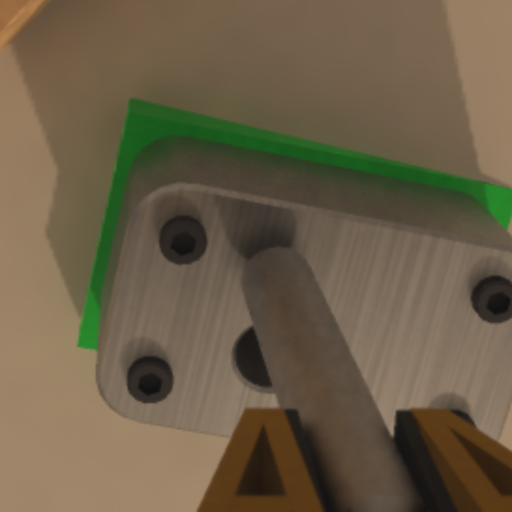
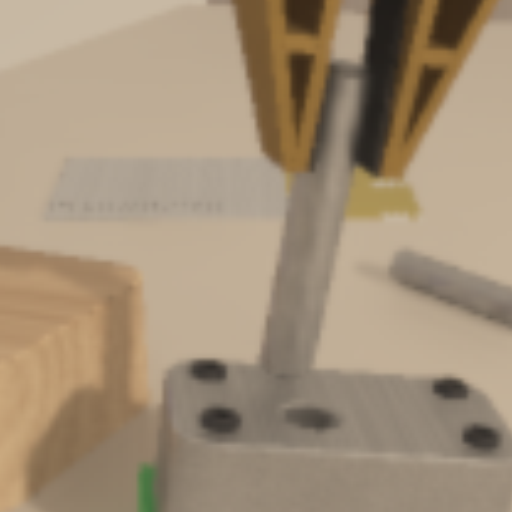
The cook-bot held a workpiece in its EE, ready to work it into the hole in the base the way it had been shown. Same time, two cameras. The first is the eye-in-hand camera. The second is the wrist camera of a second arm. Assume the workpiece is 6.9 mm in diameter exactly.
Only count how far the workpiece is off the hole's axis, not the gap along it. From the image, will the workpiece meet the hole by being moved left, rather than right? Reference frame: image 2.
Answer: No
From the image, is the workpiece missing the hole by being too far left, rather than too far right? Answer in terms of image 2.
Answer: Yes
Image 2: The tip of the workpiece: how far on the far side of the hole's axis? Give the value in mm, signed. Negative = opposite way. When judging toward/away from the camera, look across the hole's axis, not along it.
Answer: 8.6
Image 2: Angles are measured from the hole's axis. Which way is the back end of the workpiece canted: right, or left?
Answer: It's canted right.
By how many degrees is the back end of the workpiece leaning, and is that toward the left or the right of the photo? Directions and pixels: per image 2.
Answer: 3°, toward the right.
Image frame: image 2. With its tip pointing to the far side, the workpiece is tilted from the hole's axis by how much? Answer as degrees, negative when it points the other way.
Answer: 0
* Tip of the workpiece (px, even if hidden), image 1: [274, 275]
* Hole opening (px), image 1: [272, 356]
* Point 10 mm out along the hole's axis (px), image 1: [286, 411]
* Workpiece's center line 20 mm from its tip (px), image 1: [320, 389]
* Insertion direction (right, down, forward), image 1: [-0.05, -0.23, 0.97]
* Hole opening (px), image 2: [311, 415]
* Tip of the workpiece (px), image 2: [284, 372]
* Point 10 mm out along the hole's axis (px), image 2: [322, 337]
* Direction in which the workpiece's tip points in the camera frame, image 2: [-0.20, 0.87, 0.44]
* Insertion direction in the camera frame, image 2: [-0.15, 0.88, 0.44]
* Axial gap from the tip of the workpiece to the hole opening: 1.7 mm
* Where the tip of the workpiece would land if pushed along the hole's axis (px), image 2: [282, 384]
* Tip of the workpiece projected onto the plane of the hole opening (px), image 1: [272, 268]
